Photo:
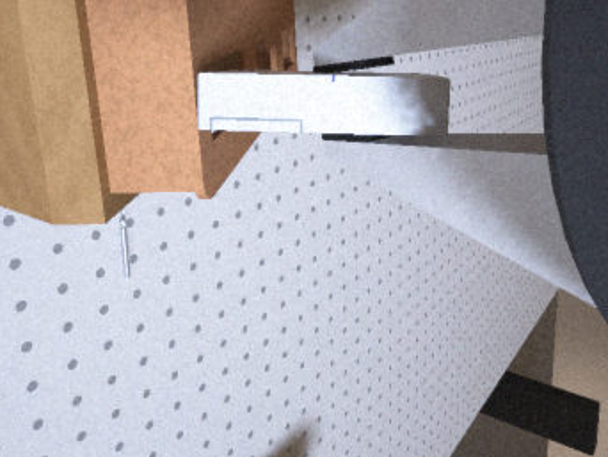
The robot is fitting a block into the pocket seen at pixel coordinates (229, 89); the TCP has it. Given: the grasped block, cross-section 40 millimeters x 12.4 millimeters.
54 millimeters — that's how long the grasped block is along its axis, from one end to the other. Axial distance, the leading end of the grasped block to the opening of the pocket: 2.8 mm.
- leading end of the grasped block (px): (219, 95)
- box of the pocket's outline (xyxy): [205, 48, 247, 141]
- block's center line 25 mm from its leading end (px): (317, 98)
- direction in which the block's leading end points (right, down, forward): [-1.00, -0.03, 0.08]
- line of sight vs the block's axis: 76°
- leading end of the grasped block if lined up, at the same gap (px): (239, 88)
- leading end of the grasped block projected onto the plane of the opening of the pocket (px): (209, 96)

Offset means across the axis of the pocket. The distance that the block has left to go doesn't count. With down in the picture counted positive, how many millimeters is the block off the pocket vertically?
1.7 mm

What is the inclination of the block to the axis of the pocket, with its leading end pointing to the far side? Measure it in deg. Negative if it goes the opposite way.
-1

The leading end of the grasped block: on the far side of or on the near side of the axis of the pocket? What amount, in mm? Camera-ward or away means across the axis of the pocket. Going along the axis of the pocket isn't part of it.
Can't tell exactly from this view: somewhere between 29.0 mm to the near side and 19.0 mm to the near side. A closer look or another angle would help.

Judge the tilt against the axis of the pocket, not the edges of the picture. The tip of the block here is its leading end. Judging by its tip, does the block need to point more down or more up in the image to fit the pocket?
down

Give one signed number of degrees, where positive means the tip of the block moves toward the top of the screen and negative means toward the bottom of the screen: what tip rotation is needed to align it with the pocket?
-3

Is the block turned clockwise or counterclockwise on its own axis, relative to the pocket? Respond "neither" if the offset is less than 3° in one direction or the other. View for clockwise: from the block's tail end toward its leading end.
clockwise
